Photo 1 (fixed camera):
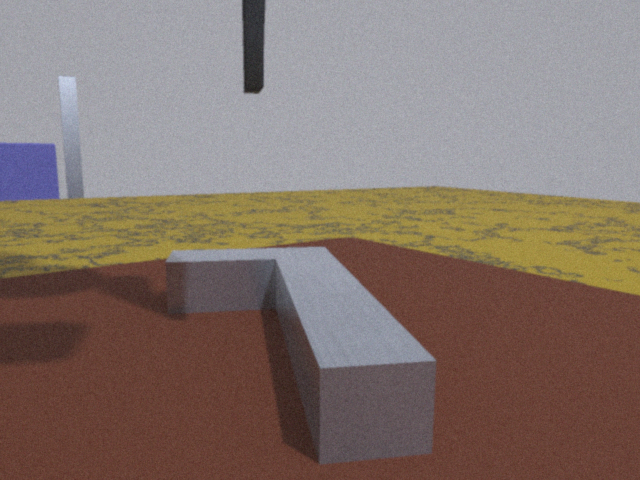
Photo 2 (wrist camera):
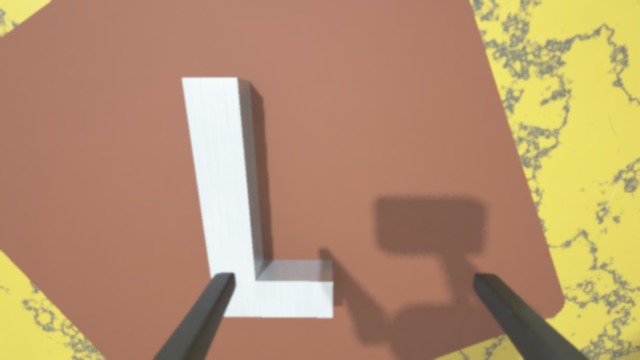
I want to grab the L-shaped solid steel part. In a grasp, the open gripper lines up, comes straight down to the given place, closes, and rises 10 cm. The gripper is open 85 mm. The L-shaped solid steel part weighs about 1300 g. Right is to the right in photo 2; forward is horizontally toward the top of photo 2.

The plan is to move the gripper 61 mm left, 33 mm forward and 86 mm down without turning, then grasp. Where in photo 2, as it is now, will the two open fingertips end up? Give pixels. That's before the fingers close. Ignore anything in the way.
(178, 146) and (312, 145)

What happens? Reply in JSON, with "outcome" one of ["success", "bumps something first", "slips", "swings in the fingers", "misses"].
{"outcome": "swings in the fingers"}

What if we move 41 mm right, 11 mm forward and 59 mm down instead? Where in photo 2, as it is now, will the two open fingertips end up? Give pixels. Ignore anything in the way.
(340, 195) and (495, 195)

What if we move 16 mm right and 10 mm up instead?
(273, 300) and (539, 301)

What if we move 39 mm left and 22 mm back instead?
(142, 327) and (361, 329)

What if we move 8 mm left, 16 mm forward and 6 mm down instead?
(213, 233) and (448, 233)

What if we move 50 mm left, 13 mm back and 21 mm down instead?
(143, 272) and (331, 273)

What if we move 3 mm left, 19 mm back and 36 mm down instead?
(255, 266) and (423, 266)
